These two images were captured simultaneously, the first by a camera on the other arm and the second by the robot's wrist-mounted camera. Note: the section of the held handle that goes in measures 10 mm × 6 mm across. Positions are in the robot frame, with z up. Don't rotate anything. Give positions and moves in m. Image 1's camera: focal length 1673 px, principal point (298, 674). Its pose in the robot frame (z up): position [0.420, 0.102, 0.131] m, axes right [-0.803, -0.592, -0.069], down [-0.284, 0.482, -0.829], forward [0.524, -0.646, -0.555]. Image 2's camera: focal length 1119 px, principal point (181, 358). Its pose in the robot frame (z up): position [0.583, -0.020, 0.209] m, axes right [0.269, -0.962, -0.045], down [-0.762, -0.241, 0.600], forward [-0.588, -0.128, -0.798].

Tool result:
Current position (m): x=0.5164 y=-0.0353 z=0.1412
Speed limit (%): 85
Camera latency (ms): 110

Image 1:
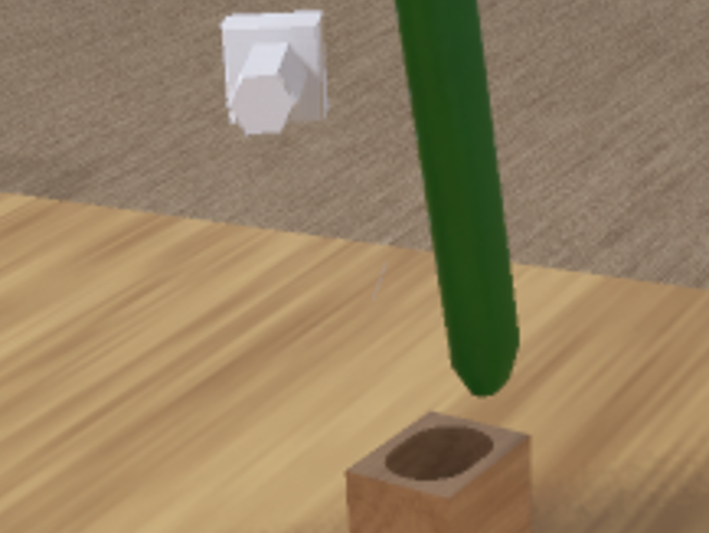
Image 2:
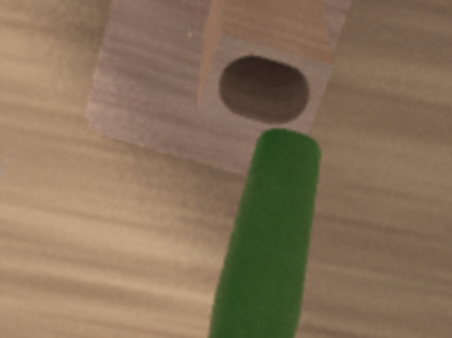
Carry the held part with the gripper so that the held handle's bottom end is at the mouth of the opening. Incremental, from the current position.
x=0.0037 y=0.0053 z=-0.0073
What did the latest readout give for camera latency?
110 ms
